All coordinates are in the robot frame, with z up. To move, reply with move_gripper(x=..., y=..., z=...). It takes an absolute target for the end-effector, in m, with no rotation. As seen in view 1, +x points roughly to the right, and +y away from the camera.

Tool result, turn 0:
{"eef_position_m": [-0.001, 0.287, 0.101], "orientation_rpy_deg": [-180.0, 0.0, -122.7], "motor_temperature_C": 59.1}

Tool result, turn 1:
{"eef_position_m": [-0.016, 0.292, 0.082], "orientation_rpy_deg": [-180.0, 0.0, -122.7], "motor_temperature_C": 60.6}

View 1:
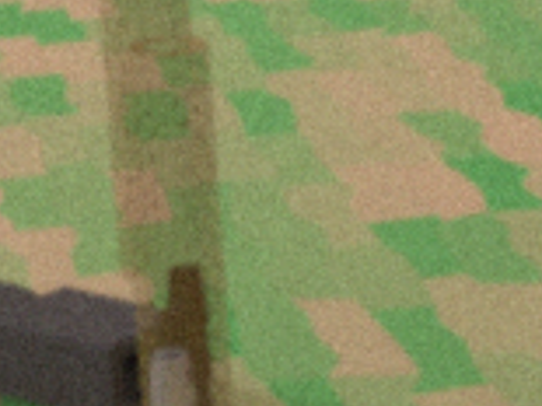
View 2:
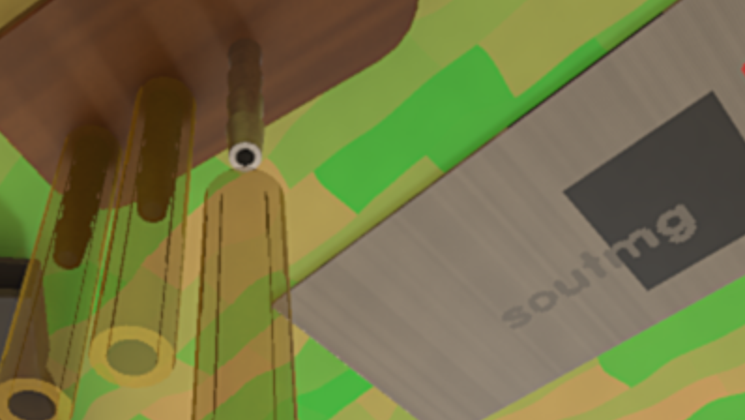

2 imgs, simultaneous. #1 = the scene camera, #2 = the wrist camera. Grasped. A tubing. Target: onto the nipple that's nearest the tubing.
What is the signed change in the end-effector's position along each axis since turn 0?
[-0.015, 0.005, -0.019]
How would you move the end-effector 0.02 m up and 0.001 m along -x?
move_gripper(x=-0.017, y=0.292, z=0.102)
